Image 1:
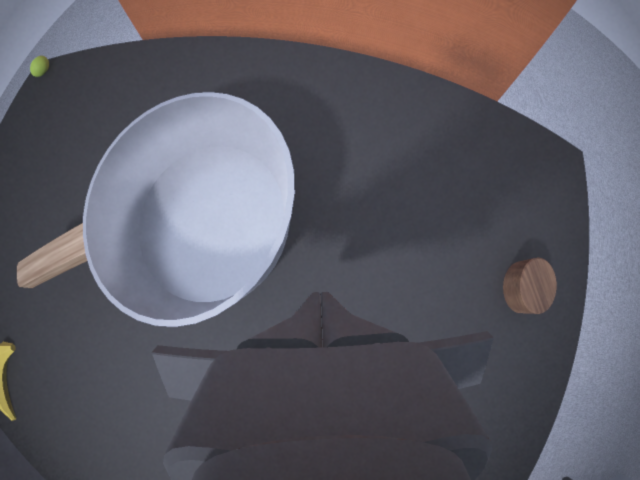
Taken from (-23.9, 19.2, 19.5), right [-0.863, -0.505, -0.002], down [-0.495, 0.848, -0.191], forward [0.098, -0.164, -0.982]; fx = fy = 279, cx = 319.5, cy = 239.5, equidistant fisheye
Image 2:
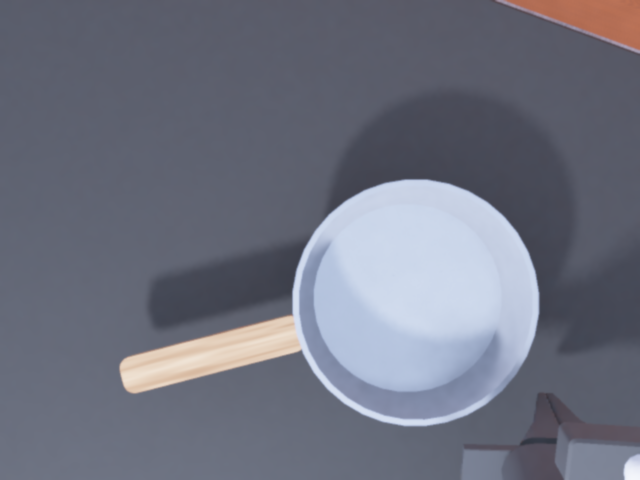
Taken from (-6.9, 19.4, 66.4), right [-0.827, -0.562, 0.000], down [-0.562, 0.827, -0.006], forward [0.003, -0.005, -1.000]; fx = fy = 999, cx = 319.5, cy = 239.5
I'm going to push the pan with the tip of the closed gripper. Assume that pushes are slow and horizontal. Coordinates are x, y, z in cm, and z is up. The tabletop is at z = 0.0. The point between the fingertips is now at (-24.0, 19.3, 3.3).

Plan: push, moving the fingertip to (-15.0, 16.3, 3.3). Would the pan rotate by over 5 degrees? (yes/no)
yes

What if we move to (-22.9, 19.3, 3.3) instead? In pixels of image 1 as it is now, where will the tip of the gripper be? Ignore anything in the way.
(303, 286)

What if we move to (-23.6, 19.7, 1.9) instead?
(311, 298)
